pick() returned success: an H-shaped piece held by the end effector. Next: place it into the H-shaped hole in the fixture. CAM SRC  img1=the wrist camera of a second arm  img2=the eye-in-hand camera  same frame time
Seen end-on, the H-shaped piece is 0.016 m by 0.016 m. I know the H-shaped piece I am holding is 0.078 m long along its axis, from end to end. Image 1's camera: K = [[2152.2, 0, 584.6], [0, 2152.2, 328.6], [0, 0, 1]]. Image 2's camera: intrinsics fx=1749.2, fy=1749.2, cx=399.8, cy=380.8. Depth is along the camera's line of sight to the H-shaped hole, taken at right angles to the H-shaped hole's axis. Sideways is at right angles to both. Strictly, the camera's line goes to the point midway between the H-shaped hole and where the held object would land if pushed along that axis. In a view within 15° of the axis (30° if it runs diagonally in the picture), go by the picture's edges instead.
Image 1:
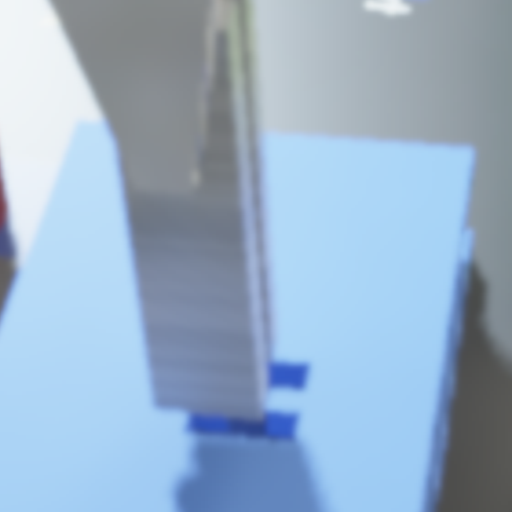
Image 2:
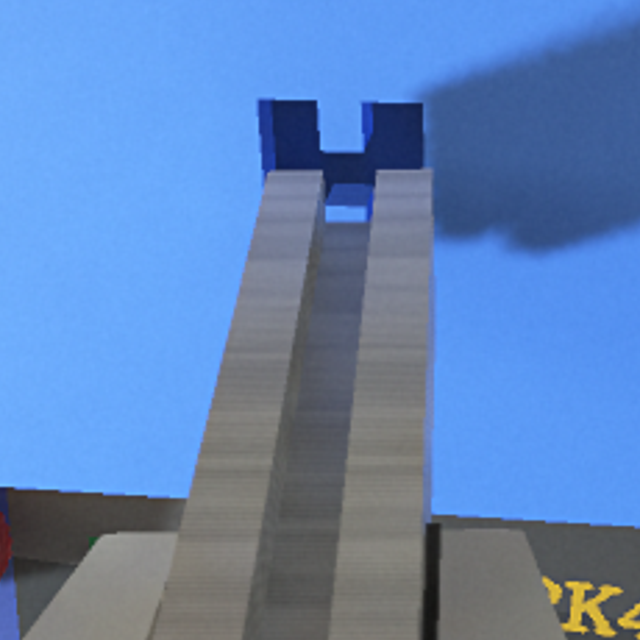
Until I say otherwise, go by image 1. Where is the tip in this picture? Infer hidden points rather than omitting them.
(217, 371)

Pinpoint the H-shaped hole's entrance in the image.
(248, 397)

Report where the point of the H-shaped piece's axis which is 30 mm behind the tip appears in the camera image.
(202, 239)

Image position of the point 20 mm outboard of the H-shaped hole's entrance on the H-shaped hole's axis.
(240, 301)

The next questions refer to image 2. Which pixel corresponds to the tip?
(353, 245)

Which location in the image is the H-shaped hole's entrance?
(343, 179)

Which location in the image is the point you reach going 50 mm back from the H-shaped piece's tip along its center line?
(319, 525)

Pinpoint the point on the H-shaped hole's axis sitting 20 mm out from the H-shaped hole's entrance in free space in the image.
(303, 266)

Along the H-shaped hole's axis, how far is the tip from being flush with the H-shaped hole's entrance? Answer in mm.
7.3 mm

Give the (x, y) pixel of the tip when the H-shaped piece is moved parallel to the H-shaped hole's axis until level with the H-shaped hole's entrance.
(366, 214)

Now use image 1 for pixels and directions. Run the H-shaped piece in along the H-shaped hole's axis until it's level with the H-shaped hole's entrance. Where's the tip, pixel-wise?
(220, 405)

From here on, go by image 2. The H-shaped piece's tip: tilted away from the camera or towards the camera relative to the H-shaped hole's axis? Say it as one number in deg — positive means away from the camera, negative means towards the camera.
4

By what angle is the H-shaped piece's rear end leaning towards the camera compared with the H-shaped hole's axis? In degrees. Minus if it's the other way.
4

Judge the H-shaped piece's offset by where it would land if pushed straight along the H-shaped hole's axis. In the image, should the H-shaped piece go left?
Yes

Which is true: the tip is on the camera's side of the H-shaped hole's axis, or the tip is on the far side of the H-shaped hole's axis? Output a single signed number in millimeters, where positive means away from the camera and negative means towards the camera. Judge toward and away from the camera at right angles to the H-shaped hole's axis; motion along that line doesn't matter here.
2.7

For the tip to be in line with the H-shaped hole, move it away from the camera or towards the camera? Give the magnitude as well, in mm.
towards, 2.7 mm
